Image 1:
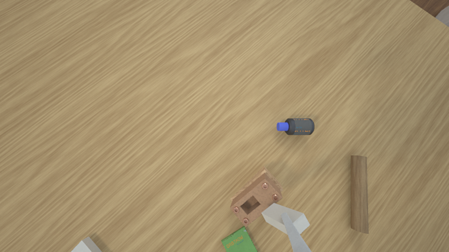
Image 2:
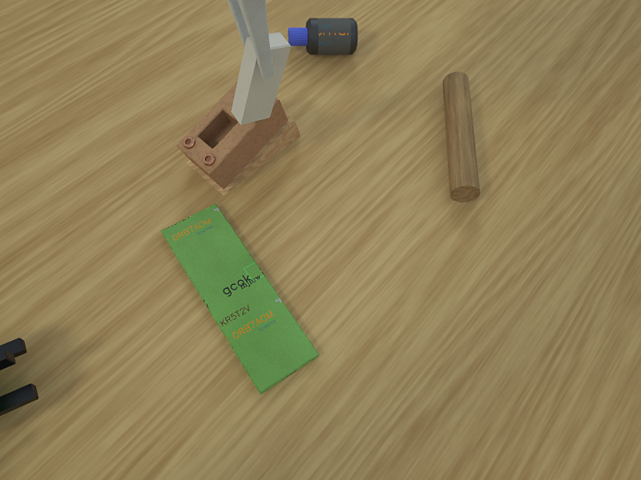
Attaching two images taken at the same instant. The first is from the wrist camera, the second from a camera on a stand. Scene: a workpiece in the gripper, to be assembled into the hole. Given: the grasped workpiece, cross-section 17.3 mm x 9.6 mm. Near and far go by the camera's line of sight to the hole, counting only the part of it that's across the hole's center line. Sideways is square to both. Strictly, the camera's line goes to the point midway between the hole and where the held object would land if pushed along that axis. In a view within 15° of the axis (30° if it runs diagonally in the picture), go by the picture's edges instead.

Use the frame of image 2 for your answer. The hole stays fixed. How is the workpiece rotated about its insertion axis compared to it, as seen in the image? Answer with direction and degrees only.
clockwise 14 degrees

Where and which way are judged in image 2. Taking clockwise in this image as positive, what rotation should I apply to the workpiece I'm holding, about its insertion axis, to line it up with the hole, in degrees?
-14°

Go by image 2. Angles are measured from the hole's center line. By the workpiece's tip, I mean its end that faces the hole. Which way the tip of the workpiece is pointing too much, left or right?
It points too much to the left.

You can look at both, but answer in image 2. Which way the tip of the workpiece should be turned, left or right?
It should be turned to the right.

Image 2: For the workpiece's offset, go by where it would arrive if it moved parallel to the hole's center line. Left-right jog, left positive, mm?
18 mm

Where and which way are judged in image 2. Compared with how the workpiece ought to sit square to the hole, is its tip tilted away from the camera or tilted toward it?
Toward it

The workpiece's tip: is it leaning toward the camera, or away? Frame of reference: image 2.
toward

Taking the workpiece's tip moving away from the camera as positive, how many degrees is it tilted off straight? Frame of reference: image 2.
-2°
